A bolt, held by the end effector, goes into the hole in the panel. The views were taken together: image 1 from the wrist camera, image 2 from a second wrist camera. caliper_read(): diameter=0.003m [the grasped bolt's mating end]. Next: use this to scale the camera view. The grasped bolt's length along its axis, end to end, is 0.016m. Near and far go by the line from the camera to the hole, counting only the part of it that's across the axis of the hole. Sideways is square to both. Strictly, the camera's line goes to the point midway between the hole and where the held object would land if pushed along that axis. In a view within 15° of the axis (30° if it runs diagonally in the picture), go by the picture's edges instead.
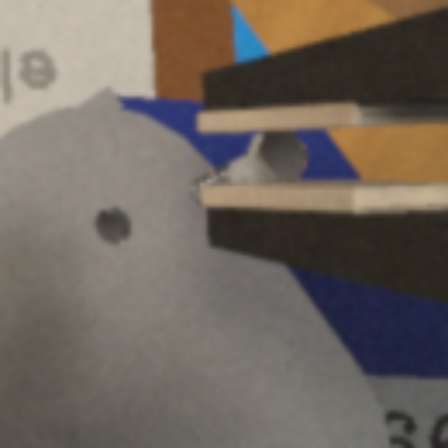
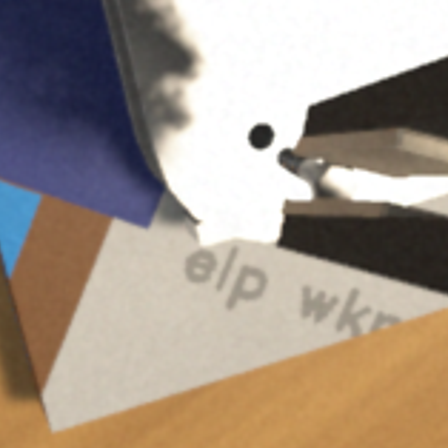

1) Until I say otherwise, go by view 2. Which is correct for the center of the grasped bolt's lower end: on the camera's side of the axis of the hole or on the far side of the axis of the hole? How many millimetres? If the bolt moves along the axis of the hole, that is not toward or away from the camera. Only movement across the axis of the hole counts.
2 mm to the camera's side

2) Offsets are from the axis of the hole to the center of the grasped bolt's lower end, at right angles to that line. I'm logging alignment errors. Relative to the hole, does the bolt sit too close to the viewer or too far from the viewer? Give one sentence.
It sits too close to the viewer.
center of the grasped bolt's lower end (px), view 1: [202, 192]
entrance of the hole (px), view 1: [113, 225]
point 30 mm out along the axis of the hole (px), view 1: [243, 160]
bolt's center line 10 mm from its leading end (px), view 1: [251, 169]
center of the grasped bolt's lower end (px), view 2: [286, 157]
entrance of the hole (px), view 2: [261, 136]
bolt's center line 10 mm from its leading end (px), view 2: [316, 175]
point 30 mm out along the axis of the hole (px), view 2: [348, 189]
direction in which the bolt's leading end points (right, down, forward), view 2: [-0.18, -0.22, 0.96]
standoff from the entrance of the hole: 16 mm
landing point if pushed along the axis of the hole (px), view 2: [243, 131]
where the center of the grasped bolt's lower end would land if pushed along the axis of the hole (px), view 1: [135, 225]

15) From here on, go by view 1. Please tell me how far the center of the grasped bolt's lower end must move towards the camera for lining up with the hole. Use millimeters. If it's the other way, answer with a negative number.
2
